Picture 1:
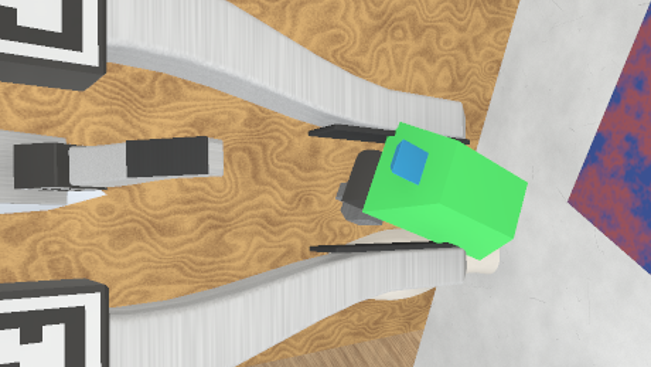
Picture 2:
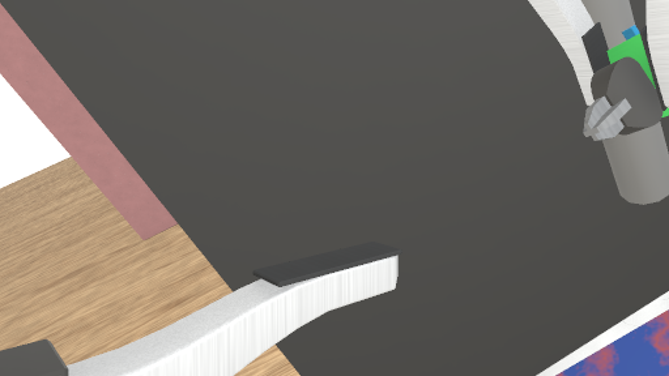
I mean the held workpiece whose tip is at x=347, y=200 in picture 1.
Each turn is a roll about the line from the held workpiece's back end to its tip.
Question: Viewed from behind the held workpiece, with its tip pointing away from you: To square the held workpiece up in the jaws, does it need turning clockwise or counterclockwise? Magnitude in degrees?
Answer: 20.7° counterclockwise
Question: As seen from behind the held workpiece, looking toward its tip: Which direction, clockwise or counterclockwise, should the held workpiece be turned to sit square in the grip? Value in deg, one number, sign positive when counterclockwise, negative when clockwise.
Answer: 20.7
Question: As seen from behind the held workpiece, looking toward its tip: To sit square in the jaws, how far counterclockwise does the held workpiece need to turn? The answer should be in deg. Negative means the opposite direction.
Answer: 20.7
